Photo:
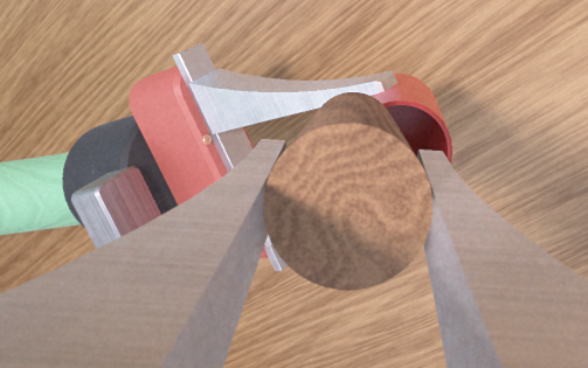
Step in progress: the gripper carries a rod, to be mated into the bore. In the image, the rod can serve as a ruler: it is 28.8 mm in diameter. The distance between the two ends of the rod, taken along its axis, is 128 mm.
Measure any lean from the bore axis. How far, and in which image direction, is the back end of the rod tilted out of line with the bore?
2.0° to the right

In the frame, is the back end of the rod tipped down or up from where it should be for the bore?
up

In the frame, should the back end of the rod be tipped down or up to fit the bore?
down

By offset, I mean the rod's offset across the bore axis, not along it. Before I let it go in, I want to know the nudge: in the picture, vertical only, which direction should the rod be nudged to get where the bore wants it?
Down

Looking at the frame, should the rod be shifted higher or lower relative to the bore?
Lower

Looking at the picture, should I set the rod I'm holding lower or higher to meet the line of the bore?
lower

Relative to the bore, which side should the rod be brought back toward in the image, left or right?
Right

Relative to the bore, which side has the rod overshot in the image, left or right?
Left

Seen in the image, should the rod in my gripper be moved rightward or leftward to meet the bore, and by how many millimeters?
Rightward, 17 mm
